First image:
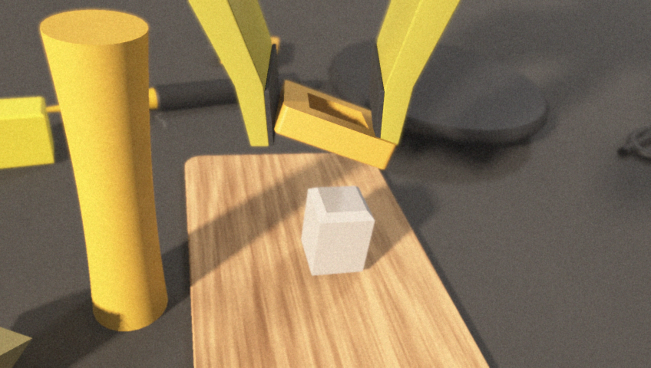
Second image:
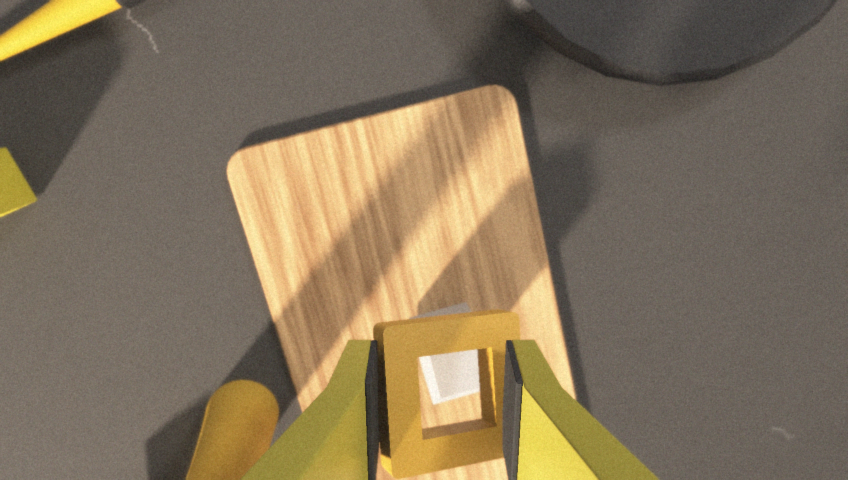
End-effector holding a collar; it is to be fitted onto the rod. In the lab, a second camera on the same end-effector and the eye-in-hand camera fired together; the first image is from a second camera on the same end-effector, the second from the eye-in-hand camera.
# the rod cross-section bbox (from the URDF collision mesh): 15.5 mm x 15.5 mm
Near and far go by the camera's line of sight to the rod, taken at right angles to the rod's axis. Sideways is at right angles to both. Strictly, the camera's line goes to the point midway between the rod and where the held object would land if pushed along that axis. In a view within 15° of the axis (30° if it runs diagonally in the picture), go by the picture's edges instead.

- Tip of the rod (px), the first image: (341, 198)
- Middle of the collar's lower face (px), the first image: (327, 134)
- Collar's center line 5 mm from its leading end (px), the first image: (334, 117)
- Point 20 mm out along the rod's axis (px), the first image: (353, 137)
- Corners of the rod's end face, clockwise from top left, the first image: (317, 187), (355, 185), (367, 210), (326, 212)
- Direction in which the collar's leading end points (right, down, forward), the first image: [-0.36, 0.87, 0.35]
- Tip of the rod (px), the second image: (458, 370)
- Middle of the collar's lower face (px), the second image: (444, 385)
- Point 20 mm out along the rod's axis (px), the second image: (476, 410)
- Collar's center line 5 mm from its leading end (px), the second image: (453, 390)
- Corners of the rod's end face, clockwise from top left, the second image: (429, 354), (477, 341), (487, 385), (440, 398)
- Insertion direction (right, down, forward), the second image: [-0.13, -0.23, 0.97]
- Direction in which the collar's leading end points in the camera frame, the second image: [-0.36, 0.01, 0.93]
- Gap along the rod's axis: 17 mm
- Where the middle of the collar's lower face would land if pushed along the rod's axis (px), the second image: (432, 353)
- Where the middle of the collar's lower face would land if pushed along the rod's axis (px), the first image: (319, 186)
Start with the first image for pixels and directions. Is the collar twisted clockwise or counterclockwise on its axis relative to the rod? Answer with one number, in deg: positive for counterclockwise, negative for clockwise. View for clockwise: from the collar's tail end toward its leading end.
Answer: -13
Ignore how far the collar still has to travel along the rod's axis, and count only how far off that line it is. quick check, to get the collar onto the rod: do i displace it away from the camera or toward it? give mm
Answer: toward the camera, 4 mm
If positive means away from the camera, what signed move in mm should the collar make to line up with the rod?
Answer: -4 mm
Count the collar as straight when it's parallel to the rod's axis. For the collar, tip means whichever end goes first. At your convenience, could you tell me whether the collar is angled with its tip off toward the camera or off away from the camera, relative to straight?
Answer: Toward
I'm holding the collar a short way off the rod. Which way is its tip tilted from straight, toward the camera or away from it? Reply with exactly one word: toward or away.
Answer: toward
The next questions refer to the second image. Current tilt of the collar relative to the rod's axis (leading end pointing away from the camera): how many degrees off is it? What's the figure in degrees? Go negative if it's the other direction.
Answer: +7
